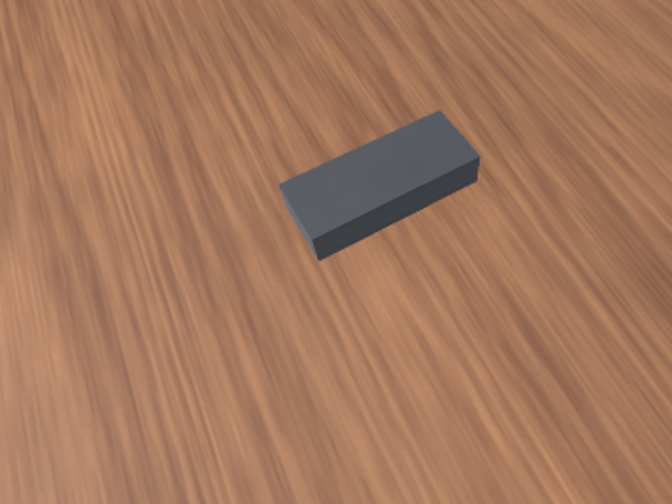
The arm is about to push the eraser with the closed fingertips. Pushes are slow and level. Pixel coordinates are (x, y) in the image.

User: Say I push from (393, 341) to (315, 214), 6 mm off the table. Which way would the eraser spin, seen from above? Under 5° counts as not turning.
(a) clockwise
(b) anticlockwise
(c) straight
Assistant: a
